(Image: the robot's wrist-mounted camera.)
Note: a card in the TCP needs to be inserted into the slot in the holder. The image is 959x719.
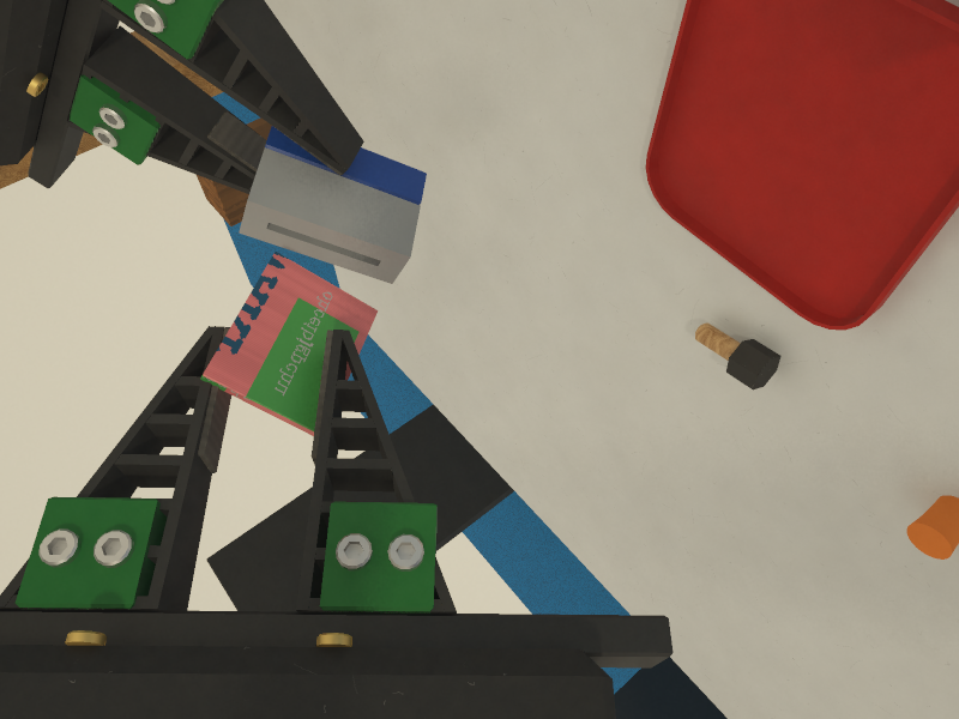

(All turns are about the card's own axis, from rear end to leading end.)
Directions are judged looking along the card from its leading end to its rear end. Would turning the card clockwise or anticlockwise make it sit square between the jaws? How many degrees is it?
Clockwise, 29°
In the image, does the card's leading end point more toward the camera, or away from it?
Away
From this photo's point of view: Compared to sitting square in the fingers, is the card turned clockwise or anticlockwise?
Clockwise
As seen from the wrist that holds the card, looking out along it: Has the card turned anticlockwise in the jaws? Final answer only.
No
